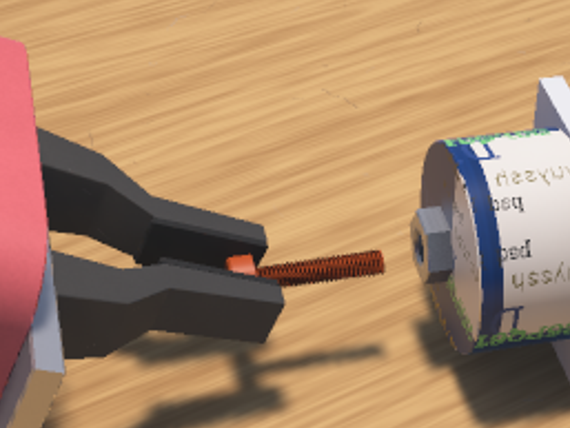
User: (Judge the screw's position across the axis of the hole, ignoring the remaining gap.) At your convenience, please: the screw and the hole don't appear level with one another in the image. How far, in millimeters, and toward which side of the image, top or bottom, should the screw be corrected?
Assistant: Toward the top, 2.1 mm
